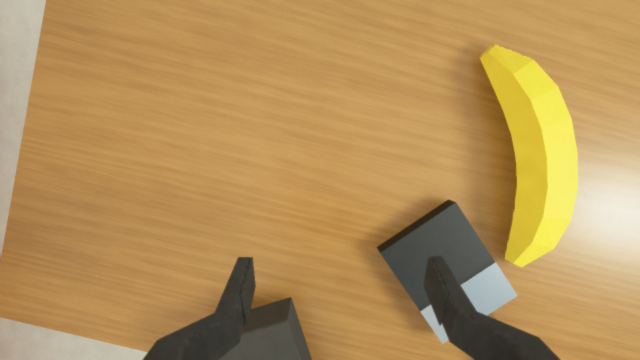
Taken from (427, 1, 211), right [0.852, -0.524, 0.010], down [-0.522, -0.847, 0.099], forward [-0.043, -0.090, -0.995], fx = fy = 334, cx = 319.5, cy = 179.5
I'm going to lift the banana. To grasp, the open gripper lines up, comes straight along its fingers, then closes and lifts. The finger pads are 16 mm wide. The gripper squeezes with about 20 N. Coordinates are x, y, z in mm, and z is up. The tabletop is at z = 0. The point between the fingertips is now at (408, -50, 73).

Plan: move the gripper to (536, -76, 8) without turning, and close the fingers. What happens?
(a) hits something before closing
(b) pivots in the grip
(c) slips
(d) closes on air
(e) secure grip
e

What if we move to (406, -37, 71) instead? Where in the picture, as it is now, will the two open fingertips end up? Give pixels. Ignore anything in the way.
(234, 249) and (404, 248)

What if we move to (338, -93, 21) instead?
(211, 358) and (333, 358)

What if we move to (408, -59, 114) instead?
(247, 348) and (484, 346)

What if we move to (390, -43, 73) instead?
(209, 280) and (380, 280)

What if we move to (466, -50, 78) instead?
(373, 202) and (553, 202)

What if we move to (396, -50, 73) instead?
(230, 286) and (401, 285)

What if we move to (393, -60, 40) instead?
(252, 280) and (390, 279)

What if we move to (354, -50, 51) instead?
(169, 311) and (316, 310)
